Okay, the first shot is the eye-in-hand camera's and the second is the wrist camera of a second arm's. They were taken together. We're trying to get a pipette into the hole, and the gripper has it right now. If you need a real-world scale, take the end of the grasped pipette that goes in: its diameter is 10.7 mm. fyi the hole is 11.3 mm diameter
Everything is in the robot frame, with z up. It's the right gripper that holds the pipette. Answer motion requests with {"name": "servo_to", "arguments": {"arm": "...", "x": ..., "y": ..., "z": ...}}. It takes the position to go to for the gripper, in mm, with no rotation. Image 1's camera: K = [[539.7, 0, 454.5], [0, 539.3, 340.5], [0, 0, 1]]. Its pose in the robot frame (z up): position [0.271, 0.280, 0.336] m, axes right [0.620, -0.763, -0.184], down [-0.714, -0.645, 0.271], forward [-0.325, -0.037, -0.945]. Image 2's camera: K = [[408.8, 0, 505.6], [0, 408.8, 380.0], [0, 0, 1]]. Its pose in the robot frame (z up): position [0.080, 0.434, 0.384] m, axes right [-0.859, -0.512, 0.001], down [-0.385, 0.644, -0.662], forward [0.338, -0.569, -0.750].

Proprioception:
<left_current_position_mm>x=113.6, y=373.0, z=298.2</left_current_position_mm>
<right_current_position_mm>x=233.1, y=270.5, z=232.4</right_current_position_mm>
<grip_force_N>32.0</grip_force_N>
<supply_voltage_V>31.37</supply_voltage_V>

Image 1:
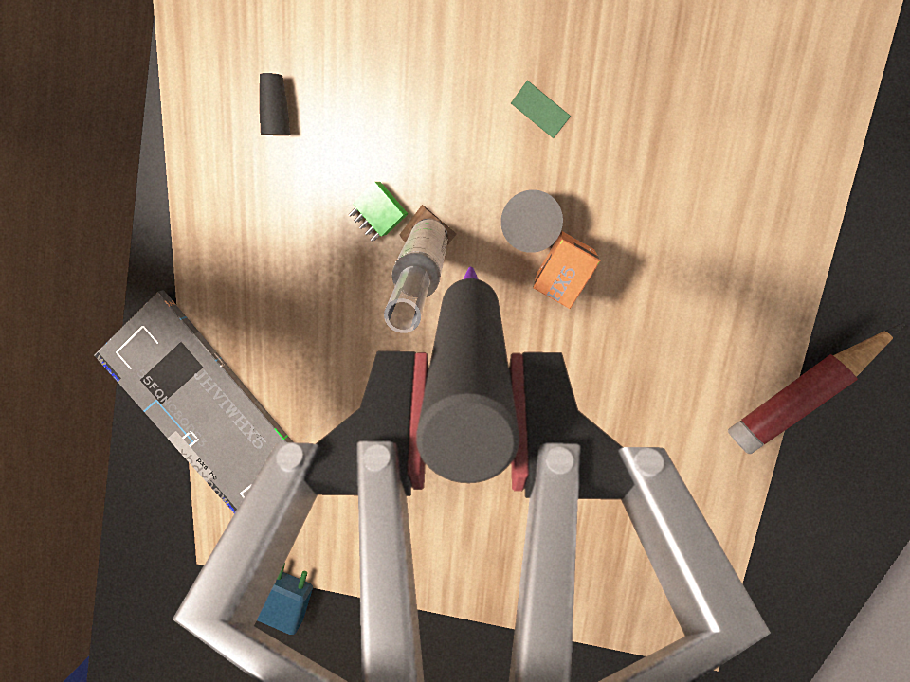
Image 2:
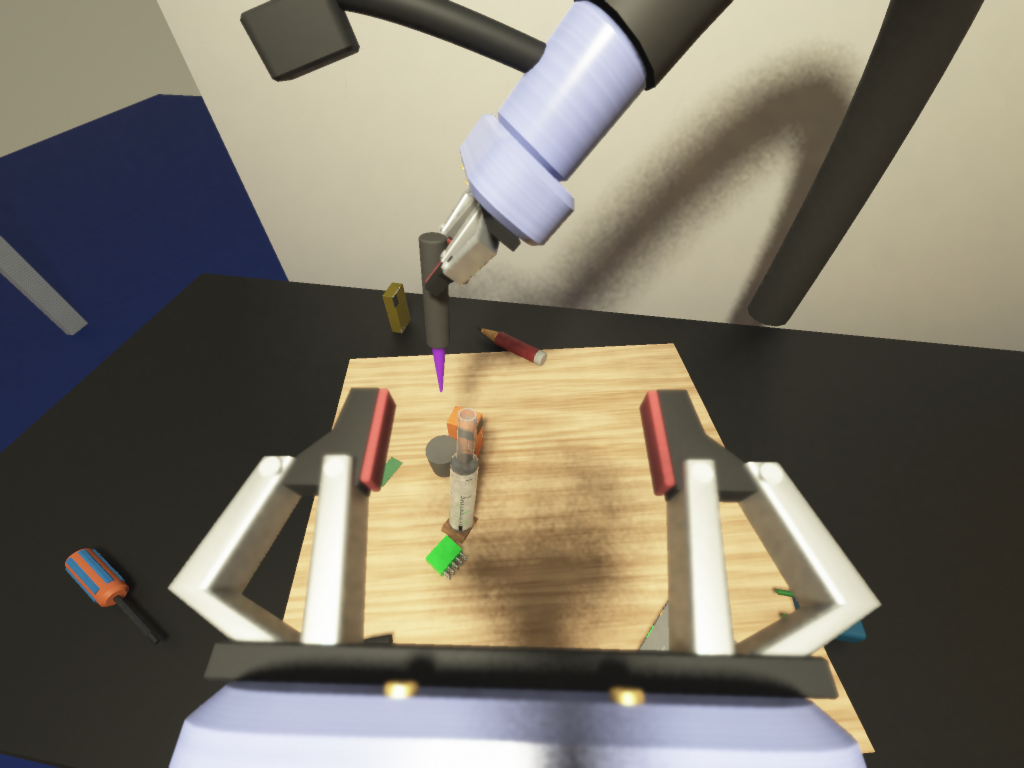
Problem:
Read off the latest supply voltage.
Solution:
31.37 V

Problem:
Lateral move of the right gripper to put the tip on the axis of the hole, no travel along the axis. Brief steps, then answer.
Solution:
Now at x=233.1, y=270.5, z=232.4
Move by x=-30.8, y=8.7, z=1.8
x: 233.1 - 30.8 = 202.3
y: 270.5 + 8.7 = 279.2
z: 232.4 + 1.8 = 234.2
Answer: {"name": "servo_to", "arguments": {"arm": "right", "x": 202.3, "y": 279.2, "z": 234.2}}

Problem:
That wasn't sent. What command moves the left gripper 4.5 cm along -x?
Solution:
{"name": "servo_to", "arguments": {"arm": "left", "x": 68.6, "y": 373.0, "z": 298.2}}
